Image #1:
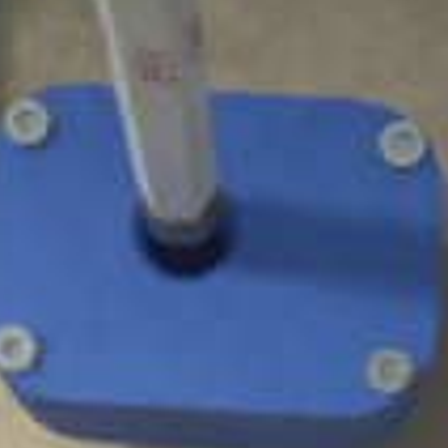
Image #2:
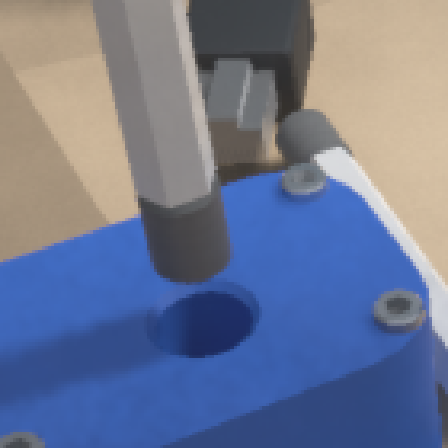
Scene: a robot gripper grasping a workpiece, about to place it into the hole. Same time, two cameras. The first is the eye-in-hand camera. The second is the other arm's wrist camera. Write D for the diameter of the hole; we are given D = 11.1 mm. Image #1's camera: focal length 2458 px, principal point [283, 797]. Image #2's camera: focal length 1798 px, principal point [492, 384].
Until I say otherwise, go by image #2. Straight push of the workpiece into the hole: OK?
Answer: Yes. It's lined up and straight, so slide it straight in.

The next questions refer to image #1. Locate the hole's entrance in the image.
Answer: [186, 229]

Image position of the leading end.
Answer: [182, 209]

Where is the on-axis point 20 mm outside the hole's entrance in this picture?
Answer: [178, 186]

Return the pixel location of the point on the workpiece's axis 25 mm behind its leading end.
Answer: [172, 152]

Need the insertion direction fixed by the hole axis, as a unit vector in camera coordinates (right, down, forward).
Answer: [0.00, 0.01, 1.00]

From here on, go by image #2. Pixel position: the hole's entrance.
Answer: [202, 317]

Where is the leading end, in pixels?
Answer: [193, 263]

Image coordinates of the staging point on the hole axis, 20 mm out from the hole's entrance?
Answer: [174, 180]

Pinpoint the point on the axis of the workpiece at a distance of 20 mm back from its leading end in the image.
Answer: [162, 116]

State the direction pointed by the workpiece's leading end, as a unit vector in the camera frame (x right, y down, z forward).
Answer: [0.04, 0.70, 0.71]

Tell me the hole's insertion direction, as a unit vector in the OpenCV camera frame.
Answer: [0.04, 0.70, 0.71]

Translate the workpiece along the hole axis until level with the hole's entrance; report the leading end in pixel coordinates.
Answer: [205, 318]

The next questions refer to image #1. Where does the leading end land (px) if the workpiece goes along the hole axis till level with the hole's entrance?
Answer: [185, 226]

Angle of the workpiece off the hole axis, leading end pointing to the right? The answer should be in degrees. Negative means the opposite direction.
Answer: -0.2
